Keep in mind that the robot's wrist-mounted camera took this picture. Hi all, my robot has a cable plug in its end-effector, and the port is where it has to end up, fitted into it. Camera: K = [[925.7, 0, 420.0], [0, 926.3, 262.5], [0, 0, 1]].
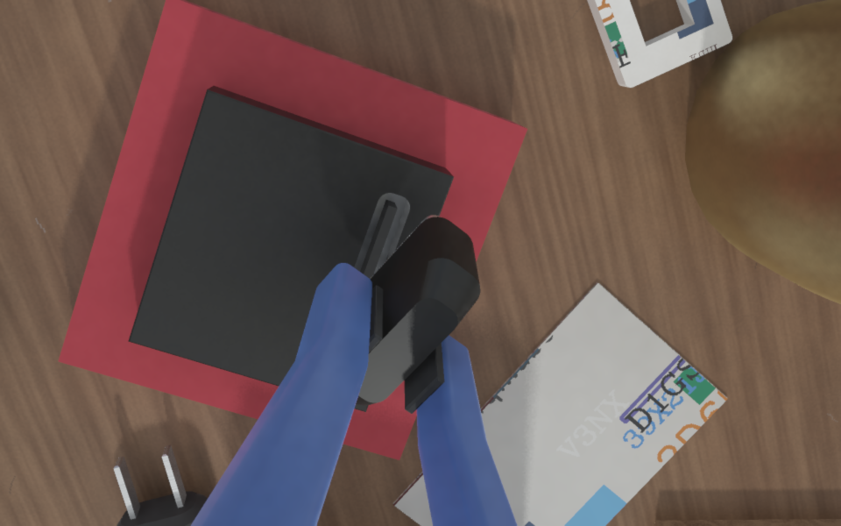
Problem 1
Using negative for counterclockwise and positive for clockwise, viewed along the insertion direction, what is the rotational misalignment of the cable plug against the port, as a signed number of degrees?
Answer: +18.8°
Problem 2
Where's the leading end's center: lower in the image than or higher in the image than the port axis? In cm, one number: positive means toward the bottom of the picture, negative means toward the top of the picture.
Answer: -0.1
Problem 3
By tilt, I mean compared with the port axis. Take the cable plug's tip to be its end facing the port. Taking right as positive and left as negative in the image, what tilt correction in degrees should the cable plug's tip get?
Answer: -4.8°
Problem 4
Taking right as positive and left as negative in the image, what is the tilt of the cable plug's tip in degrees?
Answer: 4.8°
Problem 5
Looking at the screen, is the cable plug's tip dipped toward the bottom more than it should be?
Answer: No
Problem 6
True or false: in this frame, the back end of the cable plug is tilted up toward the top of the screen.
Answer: False
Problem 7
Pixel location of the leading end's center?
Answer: [400, 268]
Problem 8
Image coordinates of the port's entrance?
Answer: [375, 255]
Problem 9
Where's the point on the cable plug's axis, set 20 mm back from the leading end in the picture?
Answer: [401, 315]
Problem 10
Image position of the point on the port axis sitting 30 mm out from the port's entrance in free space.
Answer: [385, 291]
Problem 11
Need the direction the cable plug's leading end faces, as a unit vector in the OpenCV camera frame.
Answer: [-0.02, -0.46, 0.89]
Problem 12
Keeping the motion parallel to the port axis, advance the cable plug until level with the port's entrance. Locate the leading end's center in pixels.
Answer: [395, 252]
